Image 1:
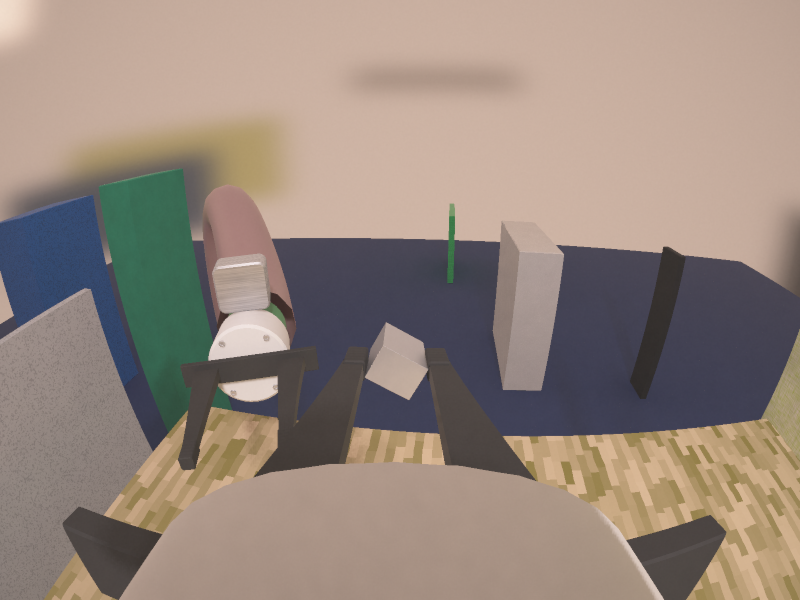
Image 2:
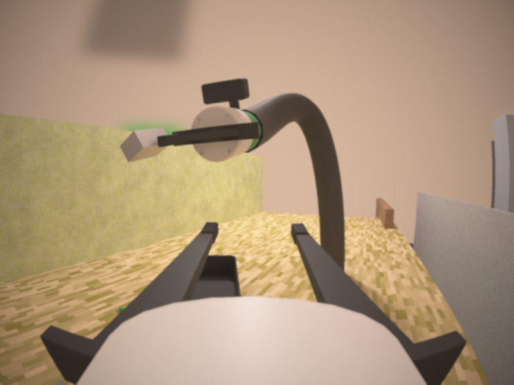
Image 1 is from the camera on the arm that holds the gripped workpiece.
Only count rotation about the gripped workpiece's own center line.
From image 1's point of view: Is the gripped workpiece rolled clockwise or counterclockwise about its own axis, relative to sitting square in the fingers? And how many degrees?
clockwise, 29 degrees
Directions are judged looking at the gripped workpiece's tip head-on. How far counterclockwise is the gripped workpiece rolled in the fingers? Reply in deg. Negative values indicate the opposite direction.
+29
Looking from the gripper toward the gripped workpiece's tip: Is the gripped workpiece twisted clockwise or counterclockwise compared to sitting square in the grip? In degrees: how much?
clockwise, 29 degrees
